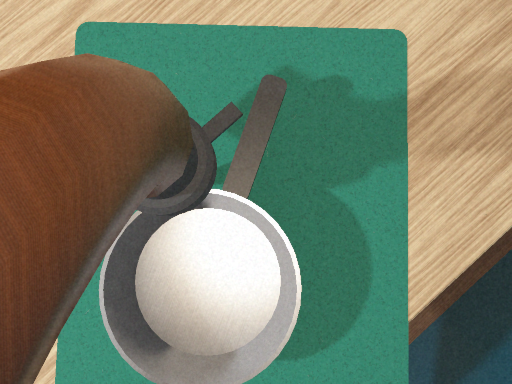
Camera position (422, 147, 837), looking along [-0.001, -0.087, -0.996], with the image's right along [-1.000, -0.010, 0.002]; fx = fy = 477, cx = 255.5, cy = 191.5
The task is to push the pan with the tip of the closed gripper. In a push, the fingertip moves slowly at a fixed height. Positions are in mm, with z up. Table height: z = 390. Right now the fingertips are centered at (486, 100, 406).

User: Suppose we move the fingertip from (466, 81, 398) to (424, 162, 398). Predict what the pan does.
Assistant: It slides, and turns clockwise by about 25° (seen from above).
